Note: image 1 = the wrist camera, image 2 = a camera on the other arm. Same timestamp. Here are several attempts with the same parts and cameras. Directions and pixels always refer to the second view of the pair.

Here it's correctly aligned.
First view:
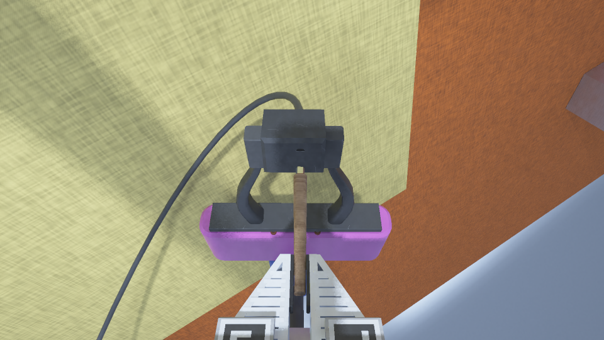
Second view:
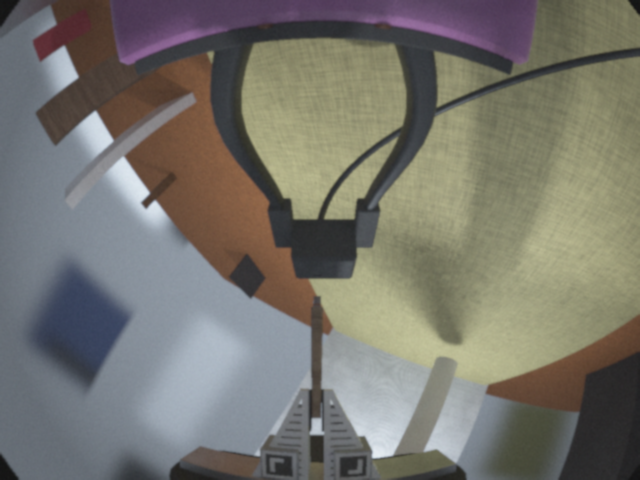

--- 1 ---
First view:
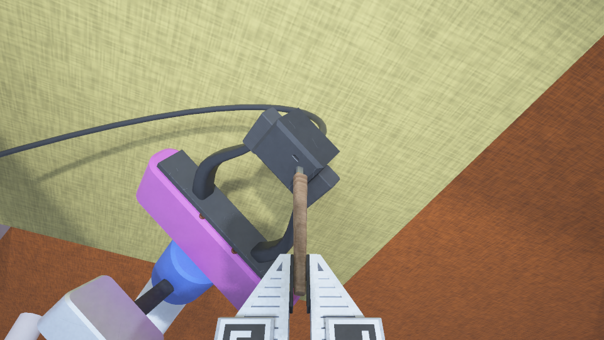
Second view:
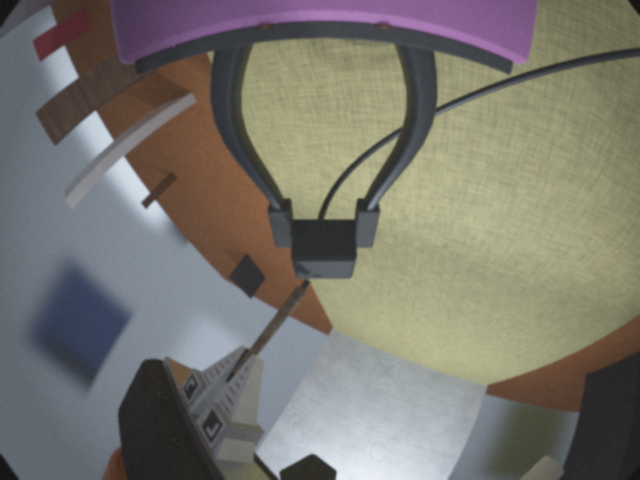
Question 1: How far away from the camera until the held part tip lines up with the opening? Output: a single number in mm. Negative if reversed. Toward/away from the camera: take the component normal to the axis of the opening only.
0
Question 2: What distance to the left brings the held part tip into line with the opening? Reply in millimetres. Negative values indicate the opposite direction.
-5
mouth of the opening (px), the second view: (317, 275)
